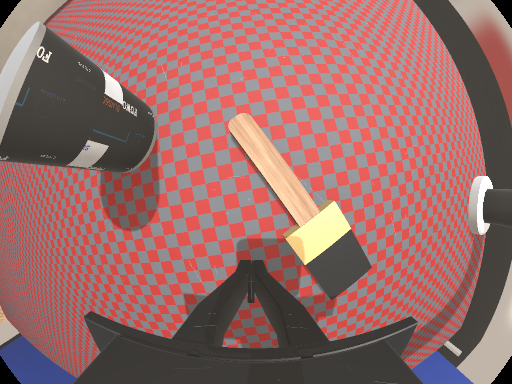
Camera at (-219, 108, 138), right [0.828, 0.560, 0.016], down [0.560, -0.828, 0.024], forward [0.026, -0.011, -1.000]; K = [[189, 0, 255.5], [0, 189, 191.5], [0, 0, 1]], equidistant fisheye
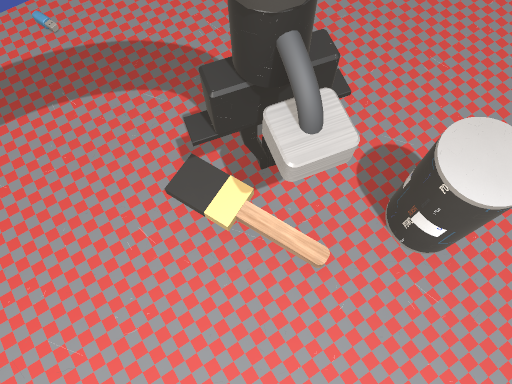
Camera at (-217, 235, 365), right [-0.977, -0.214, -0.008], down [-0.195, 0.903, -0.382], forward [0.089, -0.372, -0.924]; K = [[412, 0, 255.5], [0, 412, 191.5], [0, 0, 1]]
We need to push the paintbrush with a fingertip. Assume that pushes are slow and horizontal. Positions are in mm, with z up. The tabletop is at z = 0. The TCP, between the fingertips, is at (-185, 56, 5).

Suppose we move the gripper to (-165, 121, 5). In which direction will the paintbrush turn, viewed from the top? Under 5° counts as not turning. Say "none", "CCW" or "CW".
none

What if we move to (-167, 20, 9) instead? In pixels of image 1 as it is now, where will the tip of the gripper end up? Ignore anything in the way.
(245, 313)

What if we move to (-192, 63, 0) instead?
(249, 255)
